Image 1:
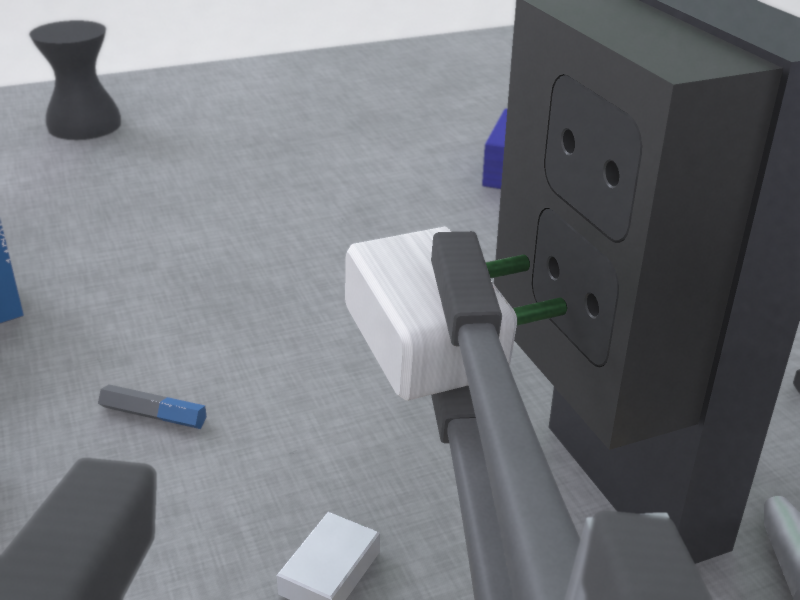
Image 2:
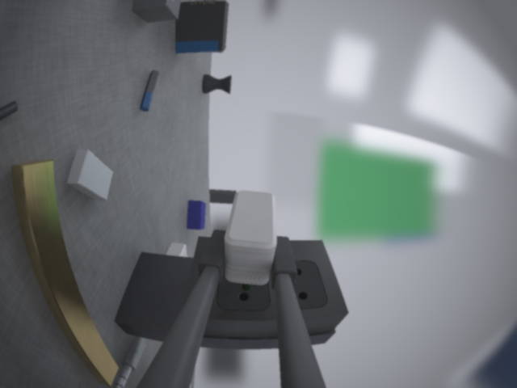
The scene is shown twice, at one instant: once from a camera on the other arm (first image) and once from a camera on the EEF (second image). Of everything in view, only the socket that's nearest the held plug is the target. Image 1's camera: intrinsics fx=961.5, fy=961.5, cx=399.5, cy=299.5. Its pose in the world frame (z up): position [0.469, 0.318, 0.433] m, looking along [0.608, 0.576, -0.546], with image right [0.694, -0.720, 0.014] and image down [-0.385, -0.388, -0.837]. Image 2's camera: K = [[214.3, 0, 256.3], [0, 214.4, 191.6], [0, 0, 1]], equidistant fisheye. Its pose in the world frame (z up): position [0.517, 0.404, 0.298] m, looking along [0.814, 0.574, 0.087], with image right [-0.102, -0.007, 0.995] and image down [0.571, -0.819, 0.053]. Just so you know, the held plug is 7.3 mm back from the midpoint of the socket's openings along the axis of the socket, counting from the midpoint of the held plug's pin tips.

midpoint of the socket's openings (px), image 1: (571, 286)
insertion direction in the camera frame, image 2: [-0.09, 0.85, 0.52]
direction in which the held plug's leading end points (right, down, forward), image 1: [0.92, -0.20, 0.33]
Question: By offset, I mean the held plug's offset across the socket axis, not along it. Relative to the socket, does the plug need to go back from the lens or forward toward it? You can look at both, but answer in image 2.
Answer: Forward toward the lens, 1 mm.
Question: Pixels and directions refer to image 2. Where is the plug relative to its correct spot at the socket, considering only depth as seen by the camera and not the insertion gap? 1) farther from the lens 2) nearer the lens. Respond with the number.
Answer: 1
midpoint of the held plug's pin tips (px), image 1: (544, 283)
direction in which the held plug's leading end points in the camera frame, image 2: [-0.09, 0.85, 0.52]
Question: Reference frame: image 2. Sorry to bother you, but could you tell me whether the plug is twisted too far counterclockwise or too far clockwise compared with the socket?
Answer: Clockwise
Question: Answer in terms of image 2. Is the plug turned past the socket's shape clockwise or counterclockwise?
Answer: clockwise
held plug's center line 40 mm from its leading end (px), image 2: (252, 223)
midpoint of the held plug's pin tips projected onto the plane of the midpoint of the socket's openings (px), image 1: (570, 277)
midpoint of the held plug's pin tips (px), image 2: (247, 275)
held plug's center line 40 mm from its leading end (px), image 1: (397, 315)
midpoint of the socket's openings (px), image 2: (243, 283)
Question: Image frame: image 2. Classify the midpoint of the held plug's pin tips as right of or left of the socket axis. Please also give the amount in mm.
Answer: right, 2 mm
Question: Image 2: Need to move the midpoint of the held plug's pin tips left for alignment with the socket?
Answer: yes
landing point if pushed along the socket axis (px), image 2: (246, 281)
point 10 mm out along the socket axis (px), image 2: (244, 273)
